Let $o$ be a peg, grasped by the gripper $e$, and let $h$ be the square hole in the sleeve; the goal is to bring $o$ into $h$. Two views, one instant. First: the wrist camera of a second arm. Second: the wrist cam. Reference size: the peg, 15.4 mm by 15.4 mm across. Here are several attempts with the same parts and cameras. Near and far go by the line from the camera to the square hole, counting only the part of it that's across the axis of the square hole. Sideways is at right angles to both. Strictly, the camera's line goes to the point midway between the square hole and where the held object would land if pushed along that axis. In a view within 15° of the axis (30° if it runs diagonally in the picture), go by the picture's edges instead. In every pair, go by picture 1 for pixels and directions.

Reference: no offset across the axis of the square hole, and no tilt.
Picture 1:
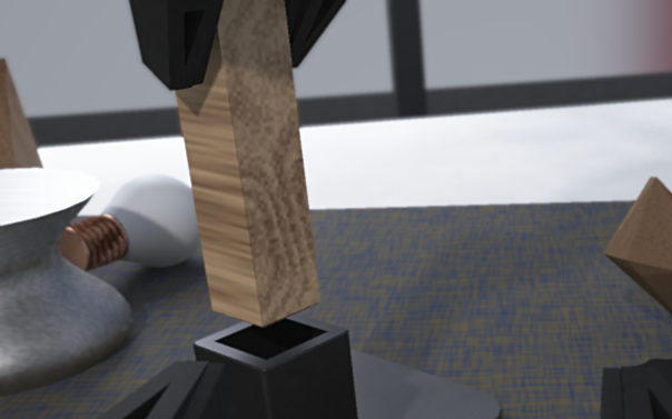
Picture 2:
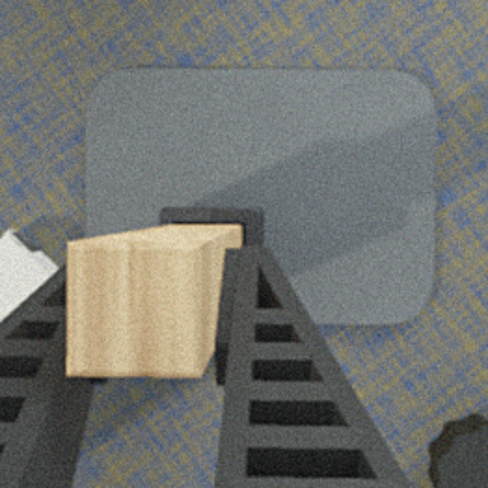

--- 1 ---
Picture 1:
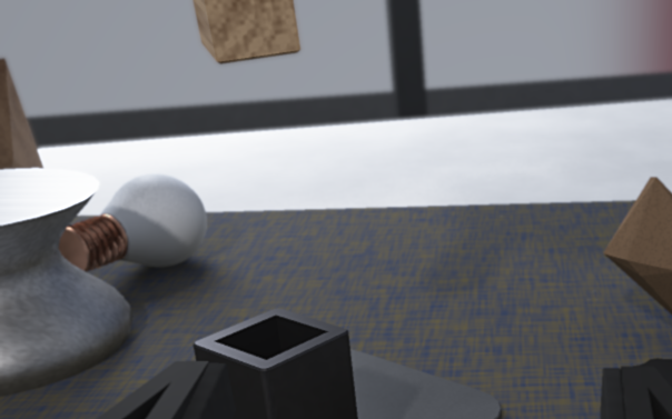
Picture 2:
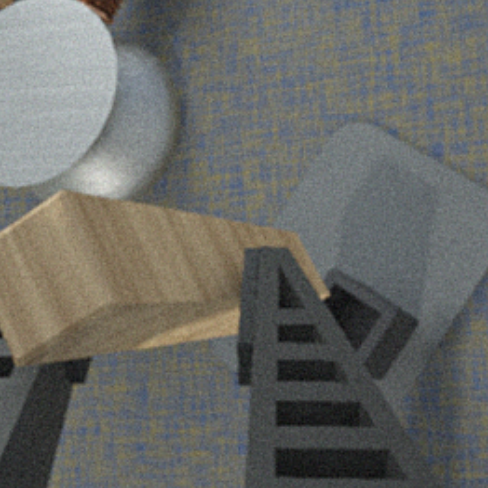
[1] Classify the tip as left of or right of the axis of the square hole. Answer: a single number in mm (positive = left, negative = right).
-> -3.8
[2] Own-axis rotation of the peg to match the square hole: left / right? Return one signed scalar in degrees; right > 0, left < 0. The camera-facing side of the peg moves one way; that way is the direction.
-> +28.1
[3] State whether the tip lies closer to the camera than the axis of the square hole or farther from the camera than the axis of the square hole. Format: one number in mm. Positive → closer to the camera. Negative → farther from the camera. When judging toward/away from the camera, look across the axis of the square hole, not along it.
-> -3.5
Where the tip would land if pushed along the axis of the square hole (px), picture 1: (289, 327)
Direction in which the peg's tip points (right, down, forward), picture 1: [0.03, 0.85, 0.52]

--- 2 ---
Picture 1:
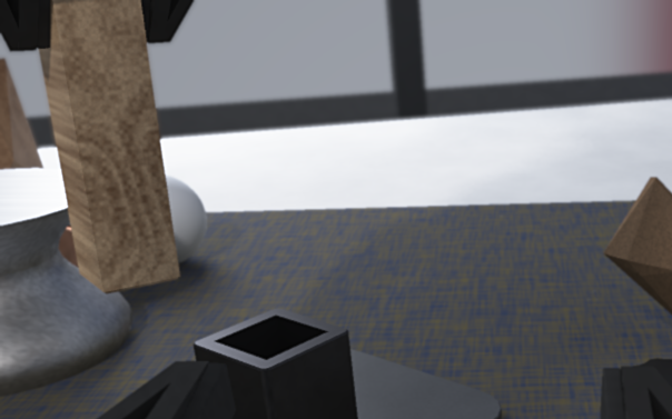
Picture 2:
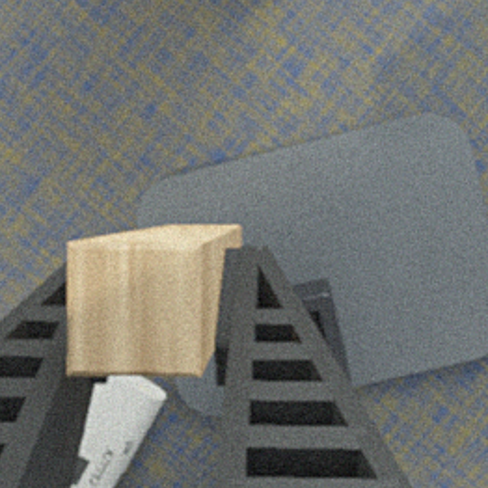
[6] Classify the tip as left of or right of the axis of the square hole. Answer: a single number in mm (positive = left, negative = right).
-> +25.6
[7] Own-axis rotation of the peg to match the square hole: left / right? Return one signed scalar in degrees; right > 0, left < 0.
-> +14.2
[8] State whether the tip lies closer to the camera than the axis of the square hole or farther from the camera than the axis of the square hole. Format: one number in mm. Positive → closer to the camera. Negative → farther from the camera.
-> -14.9
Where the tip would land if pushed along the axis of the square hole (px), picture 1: (140, 329)
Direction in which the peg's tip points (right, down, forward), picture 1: [0.00, 0.93, 0.37]
